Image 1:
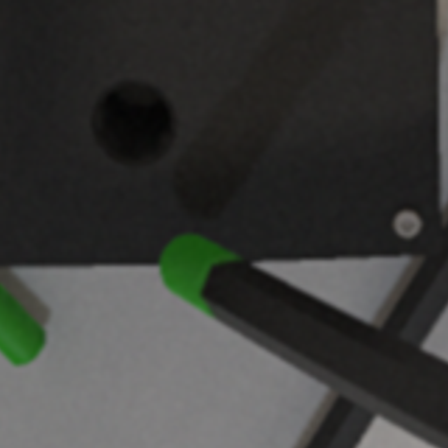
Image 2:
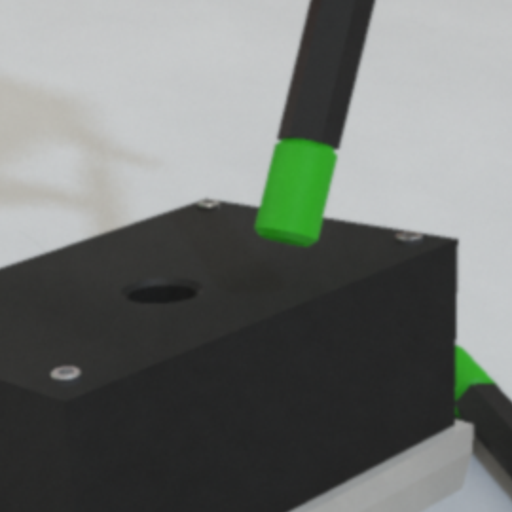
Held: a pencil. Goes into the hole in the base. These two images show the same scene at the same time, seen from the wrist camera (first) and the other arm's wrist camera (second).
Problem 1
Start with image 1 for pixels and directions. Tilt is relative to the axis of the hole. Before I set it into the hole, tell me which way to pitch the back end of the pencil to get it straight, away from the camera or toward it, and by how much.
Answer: Away from the camera by 9°
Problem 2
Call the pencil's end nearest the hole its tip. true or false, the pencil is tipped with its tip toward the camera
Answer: false
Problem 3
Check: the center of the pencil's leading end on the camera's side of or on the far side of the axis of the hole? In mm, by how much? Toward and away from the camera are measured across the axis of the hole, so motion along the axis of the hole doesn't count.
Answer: Far side, 17 mm
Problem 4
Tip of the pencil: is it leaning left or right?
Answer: Left.
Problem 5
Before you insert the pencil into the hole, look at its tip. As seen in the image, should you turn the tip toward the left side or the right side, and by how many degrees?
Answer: The right side, 25 degrees
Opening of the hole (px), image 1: [134, 123]
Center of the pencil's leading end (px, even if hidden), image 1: [185, 264]
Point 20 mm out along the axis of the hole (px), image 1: [124, 156]
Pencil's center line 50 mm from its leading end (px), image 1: [358, 360]
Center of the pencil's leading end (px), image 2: [284, 240]
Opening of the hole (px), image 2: [161, 290]
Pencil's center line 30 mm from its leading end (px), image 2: [331, 44]
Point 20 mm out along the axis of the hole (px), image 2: [155, 168]
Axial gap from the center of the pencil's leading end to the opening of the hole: 9 mm
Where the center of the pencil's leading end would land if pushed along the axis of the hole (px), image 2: [285, 299]
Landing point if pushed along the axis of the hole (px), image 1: [187, 244]
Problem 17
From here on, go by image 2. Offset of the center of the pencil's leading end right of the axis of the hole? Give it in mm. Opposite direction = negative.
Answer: 19
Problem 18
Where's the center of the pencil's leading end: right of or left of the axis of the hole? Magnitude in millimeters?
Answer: Right, 19 mm
